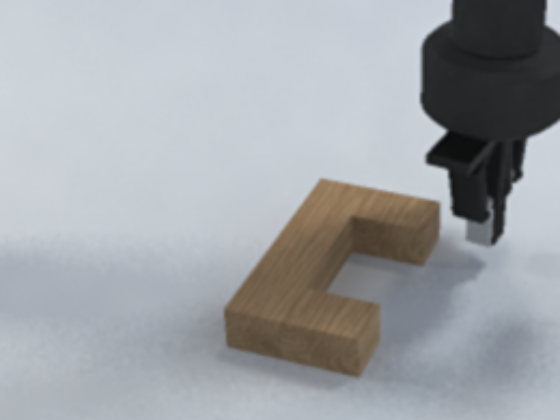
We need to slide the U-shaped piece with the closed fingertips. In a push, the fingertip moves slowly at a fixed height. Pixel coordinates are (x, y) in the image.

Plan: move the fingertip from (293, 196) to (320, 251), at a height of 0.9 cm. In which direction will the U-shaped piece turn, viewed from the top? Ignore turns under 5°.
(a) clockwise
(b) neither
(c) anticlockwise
a
